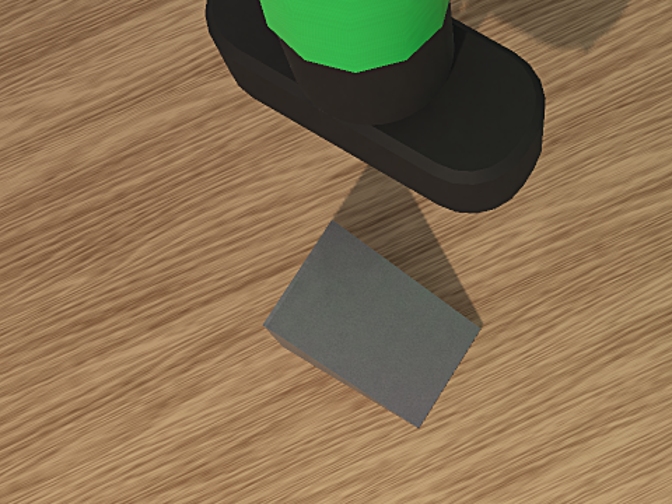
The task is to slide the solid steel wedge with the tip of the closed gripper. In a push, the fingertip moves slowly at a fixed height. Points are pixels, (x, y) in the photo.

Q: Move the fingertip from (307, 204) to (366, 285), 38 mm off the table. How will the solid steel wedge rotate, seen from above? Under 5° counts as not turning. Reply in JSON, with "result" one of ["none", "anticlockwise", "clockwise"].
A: {"result": "clockwise"}
